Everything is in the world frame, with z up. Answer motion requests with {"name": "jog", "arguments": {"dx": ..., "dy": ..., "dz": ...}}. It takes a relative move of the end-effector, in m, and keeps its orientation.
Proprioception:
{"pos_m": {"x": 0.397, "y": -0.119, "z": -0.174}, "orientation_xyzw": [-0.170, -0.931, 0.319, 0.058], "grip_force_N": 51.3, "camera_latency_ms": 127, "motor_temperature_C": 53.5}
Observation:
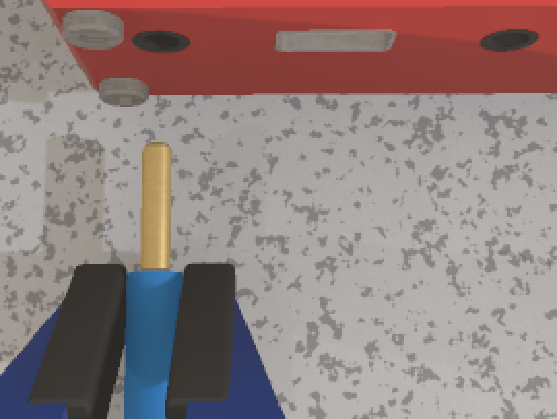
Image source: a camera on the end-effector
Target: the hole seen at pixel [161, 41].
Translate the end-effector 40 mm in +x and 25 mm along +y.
{"name": "jog", "arguments": {"dx": 0.040, "dy": 0.025, "dz": 0.000}}
